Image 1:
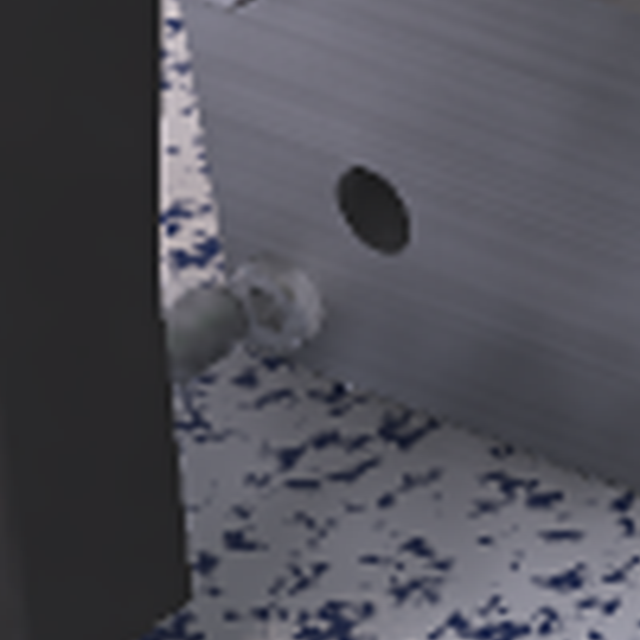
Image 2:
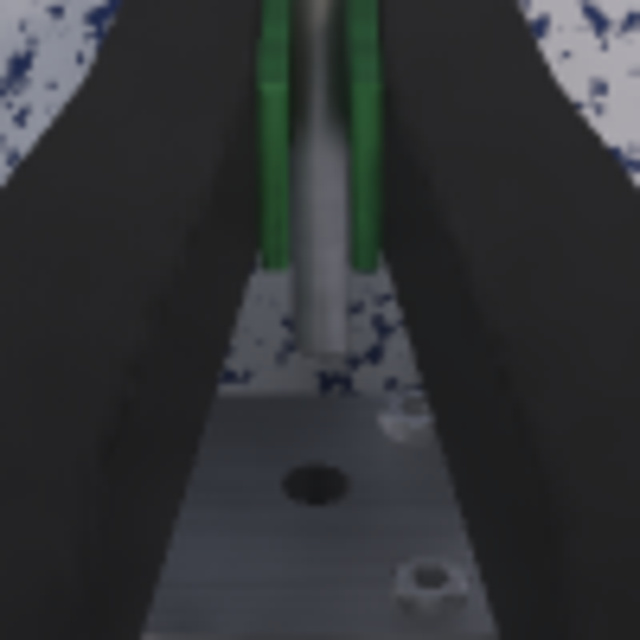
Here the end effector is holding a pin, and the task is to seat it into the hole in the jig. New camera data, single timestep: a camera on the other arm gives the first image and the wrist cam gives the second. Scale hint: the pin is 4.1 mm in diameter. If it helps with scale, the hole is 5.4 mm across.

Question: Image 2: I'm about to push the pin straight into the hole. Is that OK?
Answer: Yes. It's lined up and straight, so slide it straight in.
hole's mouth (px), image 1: (373, 211)
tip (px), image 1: (235, 304)
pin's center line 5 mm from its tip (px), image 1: (174, 345)
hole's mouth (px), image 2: (316, 484)
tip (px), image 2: (320, 357)
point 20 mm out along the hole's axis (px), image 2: (316, 259)
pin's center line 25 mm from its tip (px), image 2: (319, 49)
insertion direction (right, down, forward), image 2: [0.00, 0.92, 0.38]
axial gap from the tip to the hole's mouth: 11.6 mm
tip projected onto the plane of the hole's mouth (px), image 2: (320, 483)
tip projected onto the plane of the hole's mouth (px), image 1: (370, 212)
